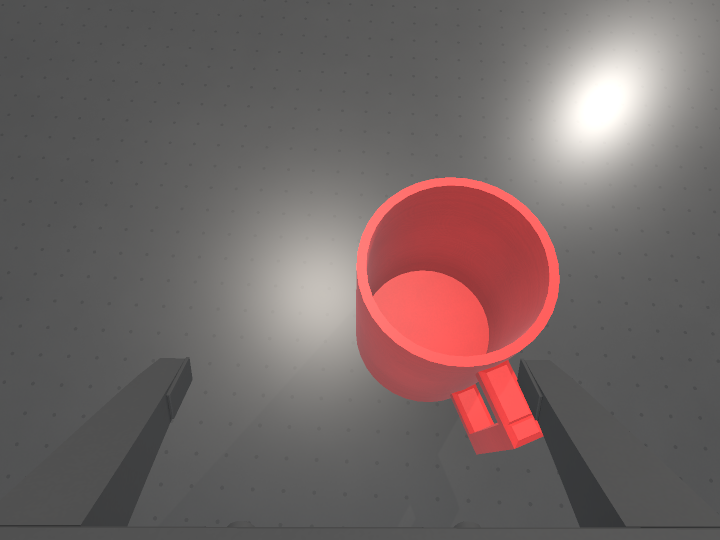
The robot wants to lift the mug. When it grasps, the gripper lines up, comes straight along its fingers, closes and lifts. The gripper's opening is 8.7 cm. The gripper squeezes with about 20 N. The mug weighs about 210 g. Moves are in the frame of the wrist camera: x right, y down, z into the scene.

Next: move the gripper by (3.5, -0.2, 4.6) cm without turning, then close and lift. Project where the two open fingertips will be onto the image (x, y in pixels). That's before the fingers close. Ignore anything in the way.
(332, 338) and (578, 339)

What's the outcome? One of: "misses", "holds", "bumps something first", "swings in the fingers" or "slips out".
slips out
